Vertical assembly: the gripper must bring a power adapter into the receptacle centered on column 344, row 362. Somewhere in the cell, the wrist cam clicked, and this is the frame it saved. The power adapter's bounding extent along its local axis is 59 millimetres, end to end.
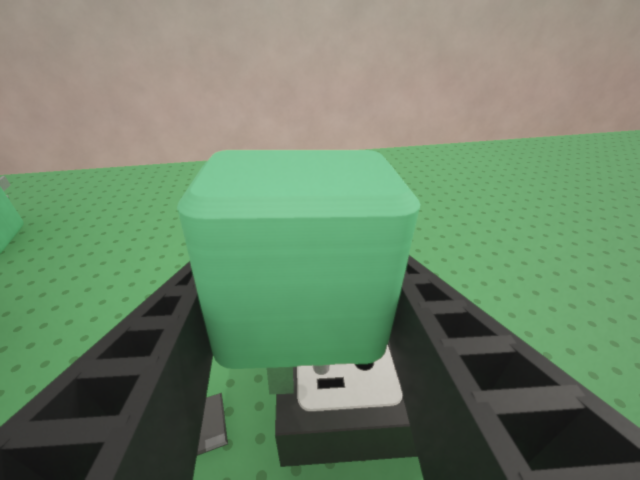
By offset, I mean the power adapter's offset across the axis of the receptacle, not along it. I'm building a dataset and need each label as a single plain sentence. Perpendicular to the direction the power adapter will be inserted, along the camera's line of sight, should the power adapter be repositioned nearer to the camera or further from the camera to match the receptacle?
It should be repositioned further from the camera.
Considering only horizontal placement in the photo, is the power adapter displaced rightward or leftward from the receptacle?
It's displaced leftward.
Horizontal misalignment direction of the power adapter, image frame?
left
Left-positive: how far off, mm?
13.1 mm
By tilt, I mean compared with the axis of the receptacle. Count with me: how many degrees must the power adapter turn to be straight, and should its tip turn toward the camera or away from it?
3 degrees, away from the camera.
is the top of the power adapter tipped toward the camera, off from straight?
no
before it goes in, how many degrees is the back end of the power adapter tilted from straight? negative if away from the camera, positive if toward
-3°
